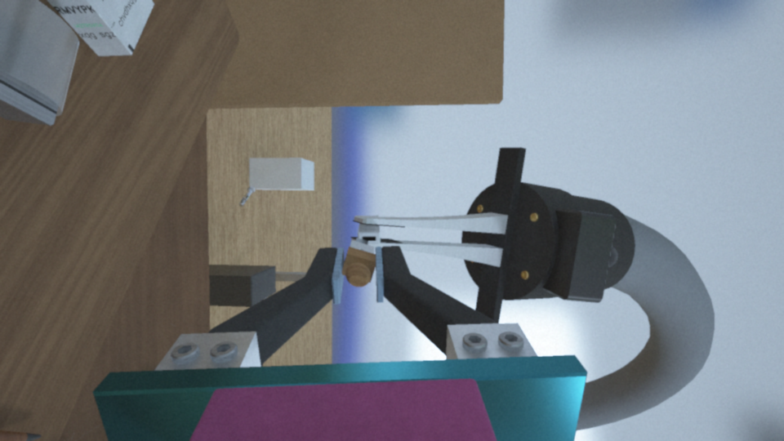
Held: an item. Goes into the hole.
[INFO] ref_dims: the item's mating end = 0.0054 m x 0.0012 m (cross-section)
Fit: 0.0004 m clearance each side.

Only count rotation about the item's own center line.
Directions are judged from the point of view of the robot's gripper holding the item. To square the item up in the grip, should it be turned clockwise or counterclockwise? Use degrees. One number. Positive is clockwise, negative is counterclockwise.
-18
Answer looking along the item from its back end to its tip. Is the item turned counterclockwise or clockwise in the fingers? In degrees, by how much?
clockwise, 18°
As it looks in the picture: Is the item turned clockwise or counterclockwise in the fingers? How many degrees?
clockwise, 18°
